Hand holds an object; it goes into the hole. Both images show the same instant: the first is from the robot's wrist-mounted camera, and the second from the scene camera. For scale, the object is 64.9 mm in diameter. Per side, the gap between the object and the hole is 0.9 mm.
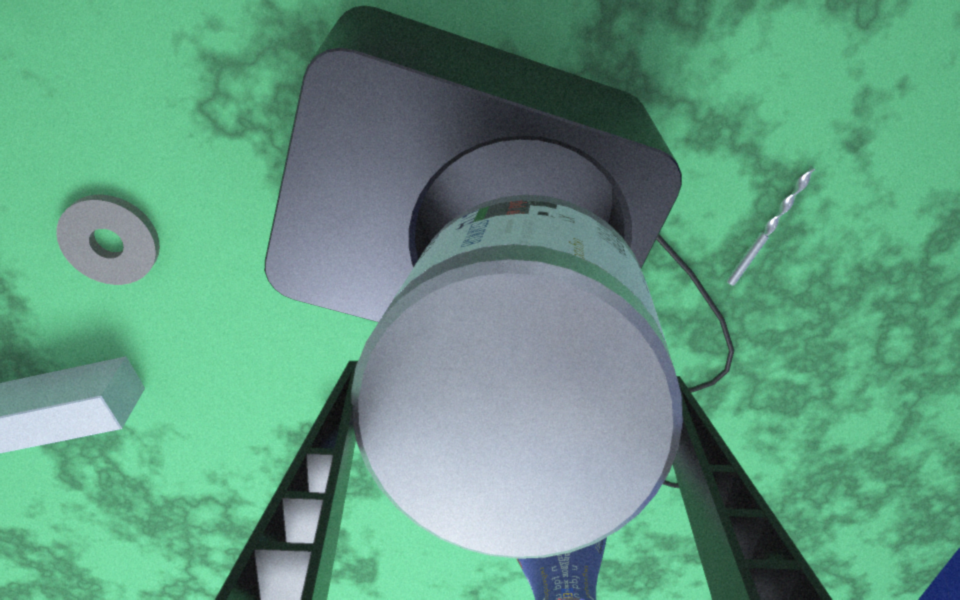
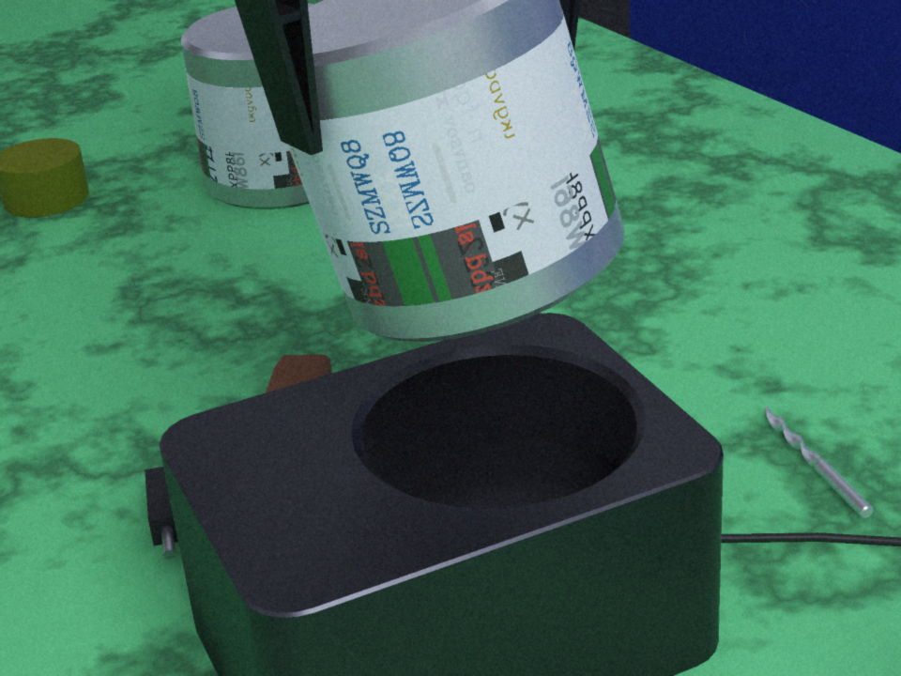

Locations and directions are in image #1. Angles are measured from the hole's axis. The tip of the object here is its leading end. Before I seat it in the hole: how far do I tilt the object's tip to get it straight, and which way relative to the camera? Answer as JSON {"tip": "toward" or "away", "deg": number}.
{"tip": "toward", "deg": 13.8}
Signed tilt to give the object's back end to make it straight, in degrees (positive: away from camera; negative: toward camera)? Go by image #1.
+13.8°
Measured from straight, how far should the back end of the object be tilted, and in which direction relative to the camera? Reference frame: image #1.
13.8°, away from the camera
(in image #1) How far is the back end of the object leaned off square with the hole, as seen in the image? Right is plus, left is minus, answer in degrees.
-4.6°
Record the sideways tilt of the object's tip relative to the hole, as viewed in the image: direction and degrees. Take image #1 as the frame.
Right, 4.6°
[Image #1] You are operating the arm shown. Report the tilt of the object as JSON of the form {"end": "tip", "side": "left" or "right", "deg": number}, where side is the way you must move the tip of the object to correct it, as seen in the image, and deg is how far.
{"end": "tip", "side": "left", "deg": 4.6}
